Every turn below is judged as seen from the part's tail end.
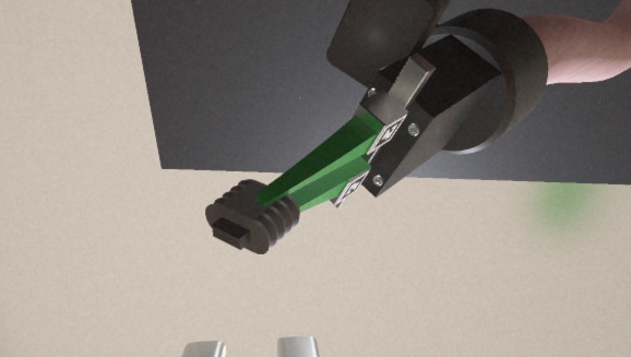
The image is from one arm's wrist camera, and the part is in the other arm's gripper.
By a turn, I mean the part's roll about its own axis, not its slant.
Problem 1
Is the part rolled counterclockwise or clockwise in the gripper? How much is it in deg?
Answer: clockwise, 23 degrees

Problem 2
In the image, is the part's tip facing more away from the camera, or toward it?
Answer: toward
